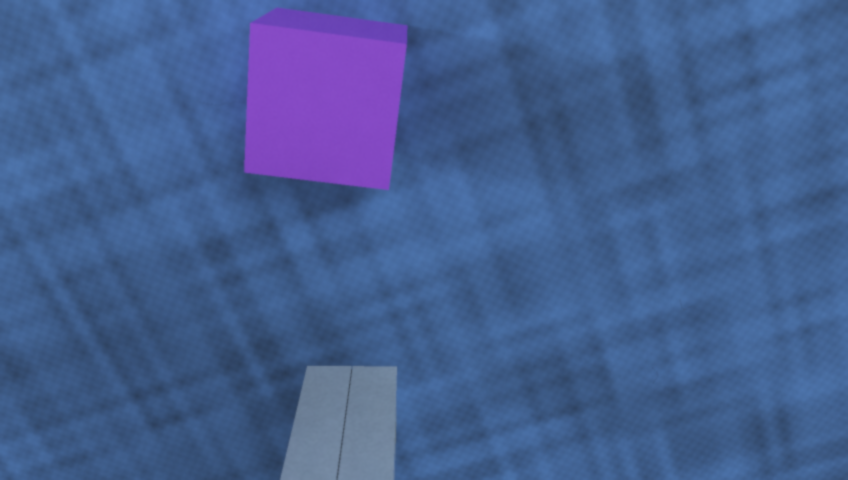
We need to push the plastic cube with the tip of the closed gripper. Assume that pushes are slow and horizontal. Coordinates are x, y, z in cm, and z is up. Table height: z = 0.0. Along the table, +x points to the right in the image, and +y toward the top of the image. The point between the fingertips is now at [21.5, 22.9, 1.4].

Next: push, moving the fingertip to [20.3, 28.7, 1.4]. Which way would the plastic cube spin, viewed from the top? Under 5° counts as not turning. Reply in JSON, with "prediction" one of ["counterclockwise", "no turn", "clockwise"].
{"prediction": "clockwise"}

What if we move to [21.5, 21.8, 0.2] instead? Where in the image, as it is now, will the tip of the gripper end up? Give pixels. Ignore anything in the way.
[359, 398]
